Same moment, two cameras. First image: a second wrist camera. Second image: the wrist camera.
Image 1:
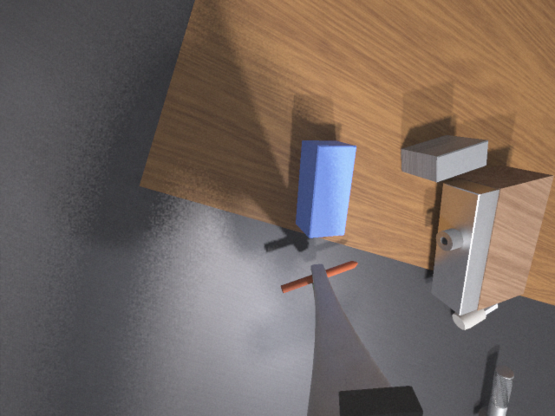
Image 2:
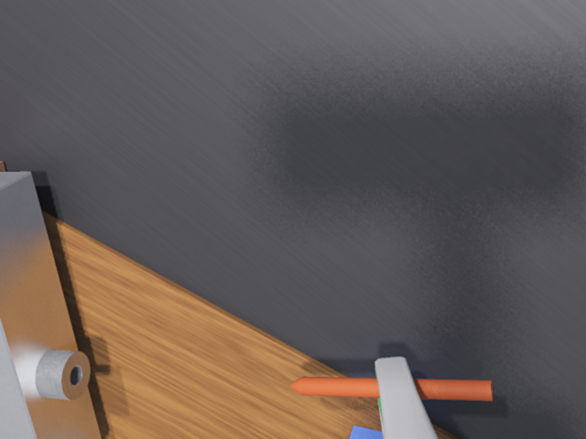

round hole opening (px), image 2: (76, 375)

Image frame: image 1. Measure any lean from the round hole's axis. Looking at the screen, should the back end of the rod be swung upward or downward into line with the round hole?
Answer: upward

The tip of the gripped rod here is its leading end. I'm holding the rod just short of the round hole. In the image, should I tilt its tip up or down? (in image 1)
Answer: Down

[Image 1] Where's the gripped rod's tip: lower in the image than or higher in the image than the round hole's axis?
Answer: higher

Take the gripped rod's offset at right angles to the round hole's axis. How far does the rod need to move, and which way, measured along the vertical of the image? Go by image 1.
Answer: 2.1 mm toward the bottom
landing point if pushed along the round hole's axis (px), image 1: (439, 239)

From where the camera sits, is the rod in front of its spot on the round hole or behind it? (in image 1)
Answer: behind

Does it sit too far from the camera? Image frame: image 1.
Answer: Yes.
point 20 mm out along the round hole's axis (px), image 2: (137, 381)
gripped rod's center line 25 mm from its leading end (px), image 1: (321, 275)
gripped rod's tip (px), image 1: (356, 262)
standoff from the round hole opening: 64.8 mm
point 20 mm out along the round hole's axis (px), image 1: (419, 248)

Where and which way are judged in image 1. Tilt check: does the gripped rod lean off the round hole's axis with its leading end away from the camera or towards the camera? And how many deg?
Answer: 2° towards

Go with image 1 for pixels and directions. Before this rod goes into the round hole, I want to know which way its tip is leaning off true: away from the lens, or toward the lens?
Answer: Toward the lens
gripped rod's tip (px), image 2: (292, 385)
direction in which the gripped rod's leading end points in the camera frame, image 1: [0.94, -0.27, 0.21]
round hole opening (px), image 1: (444, 241)
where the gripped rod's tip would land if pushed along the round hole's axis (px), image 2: (83, 367)

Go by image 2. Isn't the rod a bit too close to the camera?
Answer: No

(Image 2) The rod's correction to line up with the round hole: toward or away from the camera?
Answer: Toward
